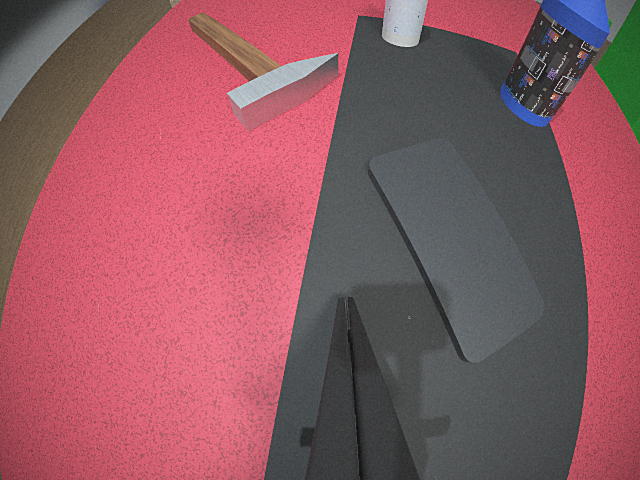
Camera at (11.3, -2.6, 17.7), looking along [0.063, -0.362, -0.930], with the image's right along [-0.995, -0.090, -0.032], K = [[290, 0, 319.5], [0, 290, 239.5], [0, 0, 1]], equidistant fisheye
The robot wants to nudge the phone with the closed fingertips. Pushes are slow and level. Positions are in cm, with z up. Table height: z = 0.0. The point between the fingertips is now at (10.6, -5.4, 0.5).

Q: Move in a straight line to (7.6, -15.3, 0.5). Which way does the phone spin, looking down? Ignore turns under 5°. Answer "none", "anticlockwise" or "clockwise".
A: clockwise

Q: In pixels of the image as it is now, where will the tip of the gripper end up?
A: (393, 167)

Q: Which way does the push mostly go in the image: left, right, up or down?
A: up

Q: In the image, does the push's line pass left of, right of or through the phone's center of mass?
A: Left of it

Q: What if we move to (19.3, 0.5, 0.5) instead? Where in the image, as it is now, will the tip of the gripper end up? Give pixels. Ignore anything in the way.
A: (195, 378)

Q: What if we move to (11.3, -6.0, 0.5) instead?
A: (335, 291)

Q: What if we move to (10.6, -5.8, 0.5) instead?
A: (345, 296)
